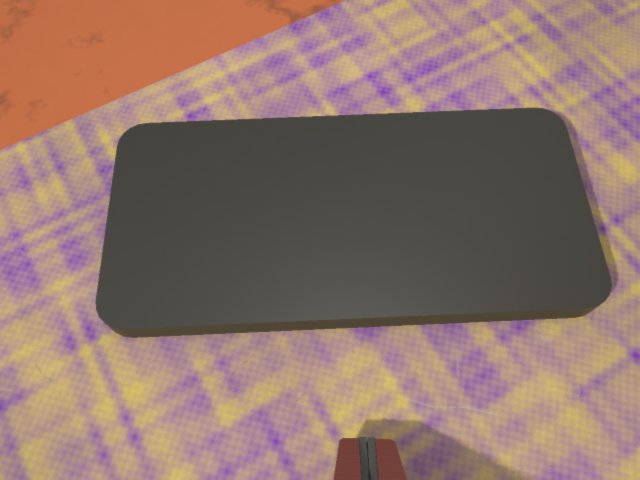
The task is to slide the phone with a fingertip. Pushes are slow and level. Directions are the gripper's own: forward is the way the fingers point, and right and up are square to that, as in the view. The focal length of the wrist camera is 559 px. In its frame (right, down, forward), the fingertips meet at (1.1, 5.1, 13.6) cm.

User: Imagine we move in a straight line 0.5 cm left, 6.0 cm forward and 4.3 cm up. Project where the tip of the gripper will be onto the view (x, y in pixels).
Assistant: (347, 188)

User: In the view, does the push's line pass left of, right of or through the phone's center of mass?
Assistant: Through it

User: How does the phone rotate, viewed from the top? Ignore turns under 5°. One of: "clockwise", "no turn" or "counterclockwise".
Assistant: no turn

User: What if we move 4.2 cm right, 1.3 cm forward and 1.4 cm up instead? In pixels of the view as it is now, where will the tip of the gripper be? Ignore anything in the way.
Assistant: (533, 372)
